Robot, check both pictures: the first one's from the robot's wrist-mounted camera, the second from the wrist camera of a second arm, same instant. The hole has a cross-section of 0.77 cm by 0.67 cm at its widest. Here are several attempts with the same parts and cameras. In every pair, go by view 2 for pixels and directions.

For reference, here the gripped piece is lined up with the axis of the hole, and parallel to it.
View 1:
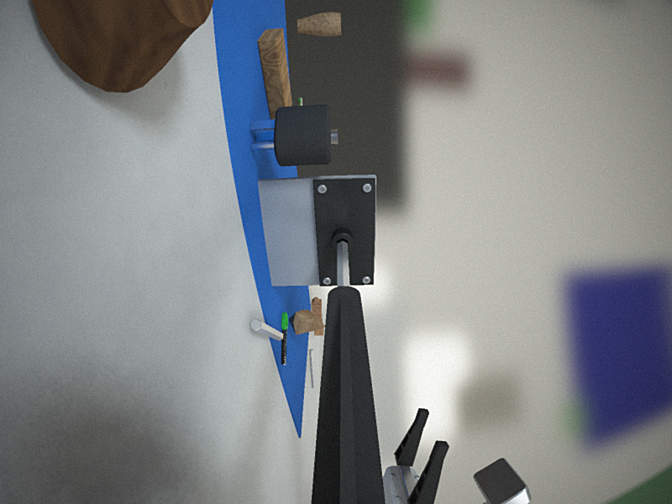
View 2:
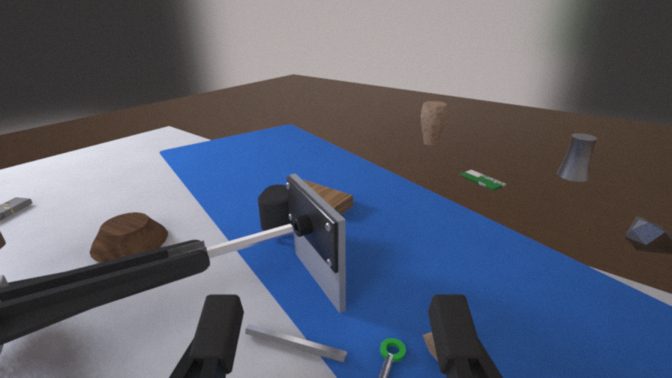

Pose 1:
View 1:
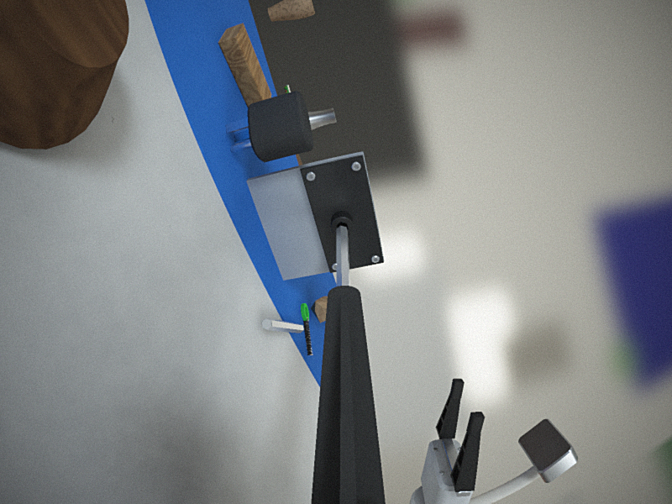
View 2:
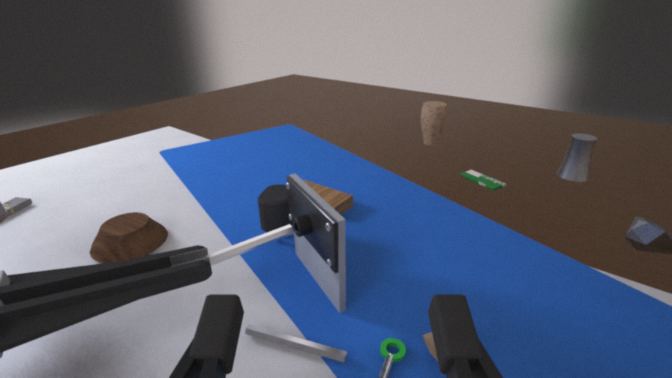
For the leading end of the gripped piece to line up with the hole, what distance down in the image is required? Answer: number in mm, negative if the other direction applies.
-0.1

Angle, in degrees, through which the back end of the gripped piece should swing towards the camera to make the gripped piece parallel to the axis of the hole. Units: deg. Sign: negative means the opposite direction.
-4

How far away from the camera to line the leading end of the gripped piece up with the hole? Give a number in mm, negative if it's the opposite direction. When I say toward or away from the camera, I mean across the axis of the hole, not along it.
0.0

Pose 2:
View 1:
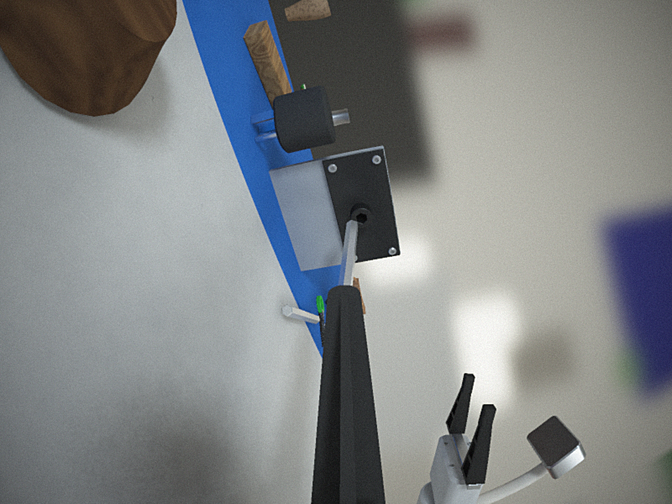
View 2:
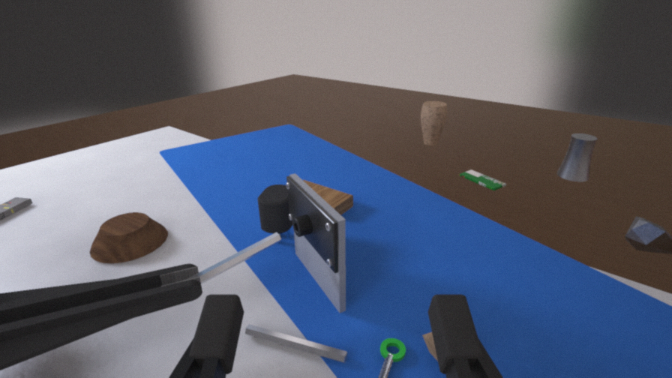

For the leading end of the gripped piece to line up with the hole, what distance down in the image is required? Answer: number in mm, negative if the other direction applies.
-2.8

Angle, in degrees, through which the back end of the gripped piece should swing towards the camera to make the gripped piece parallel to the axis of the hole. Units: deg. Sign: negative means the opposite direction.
-4

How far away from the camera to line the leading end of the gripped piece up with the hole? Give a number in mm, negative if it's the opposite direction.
-5.7
